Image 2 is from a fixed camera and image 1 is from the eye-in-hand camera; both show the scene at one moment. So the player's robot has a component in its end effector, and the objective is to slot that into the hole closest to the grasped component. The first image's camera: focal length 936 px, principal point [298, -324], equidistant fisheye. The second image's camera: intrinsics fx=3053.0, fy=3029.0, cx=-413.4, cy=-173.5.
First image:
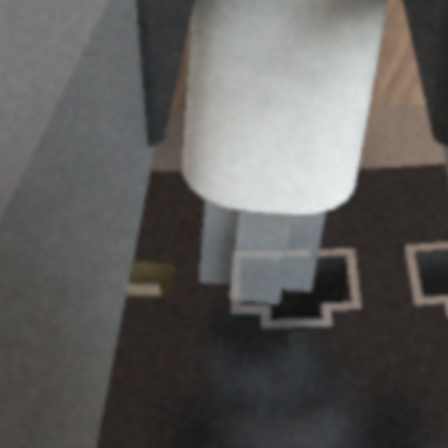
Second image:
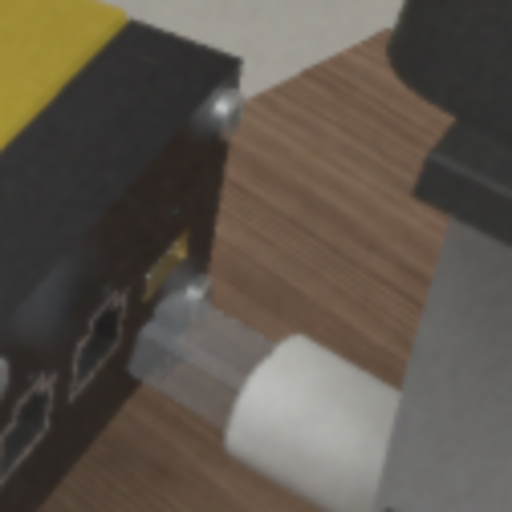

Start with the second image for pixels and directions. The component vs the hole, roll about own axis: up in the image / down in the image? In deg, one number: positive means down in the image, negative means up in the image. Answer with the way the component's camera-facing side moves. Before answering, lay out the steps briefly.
Across its tip, its midline runs from [148, 357] to [164, 304]
Matched to the hole, that would run from [149, 356] to [163, 305]
So it's rolled about 2° up in the image
=> -2

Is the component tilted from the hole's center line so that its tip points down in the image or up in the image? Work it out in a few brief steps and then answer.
Tip at [156, 331]
30 mm back along its center line: [368, 456]
If it were straight, that would be at [384, 425]
The difference has a component of 34.1 px down in the image
At about 8.3 px/mm, that's 34.1 / 8.3 = 4.1 mm
Its tail end leans asin(4.1 / 30) = 8° that way, so its tip points up in the image
=> up

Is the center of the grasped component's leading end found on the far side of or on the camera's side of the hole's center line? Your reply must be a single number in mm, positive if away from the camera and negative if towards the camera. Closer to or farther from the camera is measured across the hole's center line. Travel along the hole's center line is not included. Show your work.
The second image: tip at [156, 331], hole at [98, 345]
The first image: tip at [256, 267], hole at [294, 280]
Let g be the gap along the axis, d the offset away from the second image's camera, and s the offset downward in the second image
s ≈ -4.5 mm
In the second image it looks 5.9 mm out along the axis: 0.96 g + 0.28 d = 5.9
In the first image it looks -4.1 mm across the axis (right is positive): -0.78 d + 0.62 s = -4.1
Solving: g = 5.7 mm, d = 1.7 mm
=> +1.7

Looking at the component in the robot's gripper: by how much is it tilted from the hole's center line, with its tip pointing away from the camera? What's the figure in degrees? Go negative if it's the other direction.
+1
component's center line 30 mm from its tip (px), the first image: [284, 44]
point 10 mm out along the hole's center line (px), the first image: [294, 225]
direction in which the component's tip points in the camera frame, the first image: [-0.11, 0.98, 0.18]
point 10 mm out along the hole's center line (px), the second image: [171, 376]
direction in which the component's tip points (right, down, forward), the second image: [-0.75, -0.42, 0.50]
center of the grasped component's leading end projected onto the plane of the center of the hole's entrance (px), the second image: [115, 313]
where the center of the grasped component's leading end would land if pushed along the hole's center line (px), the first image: [257, 296]
